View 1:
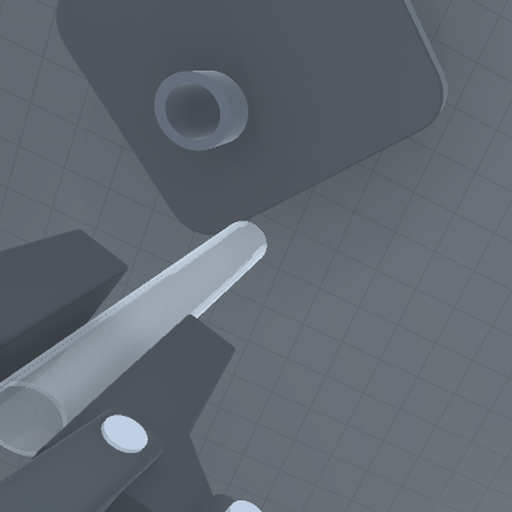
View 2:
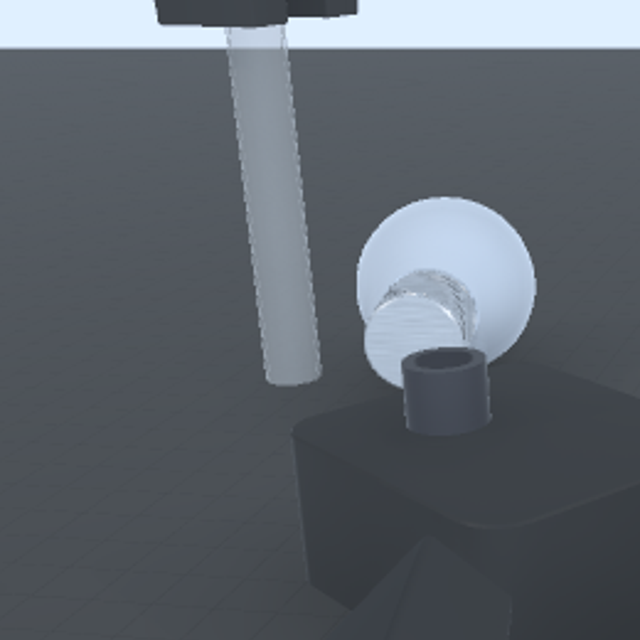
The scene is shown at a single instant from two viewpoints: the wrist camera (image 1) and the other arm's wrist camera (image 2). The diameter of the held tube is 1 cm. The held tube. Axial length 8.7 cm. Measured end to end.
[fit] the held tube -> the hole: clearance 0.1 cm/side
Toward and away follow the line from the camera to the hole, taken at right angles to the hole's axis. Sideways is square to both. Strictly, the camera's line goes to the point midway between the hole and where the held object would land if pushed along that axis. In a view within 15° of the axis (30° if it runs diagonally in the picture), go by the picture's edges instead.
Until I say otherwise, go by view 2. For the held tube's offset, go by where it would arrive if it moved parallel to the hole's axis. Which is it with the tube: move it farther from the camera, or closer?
Move it farther from the camera, 11 mm.
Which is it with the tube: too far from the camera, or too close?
Too close to the camera, 11 mm.
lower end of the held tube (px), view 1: [245, 242]
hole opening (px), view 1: [192, 111]
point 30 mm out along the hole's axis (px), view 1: [132, 122]
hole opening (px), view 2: [443, 359]
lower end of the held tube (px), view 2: [294, 376]
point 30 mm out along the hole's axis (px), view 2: [432, 210]
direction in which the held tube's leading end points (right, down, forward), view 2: [0.02, 0.95, 0.31]
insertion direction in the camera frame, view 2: [0.02, 0.95, 0.31]
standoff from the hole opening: 3 mm
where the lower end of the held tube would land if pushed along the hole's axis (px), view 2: [295, 389]
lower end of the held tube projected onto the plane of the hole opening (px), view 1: [248, 239]
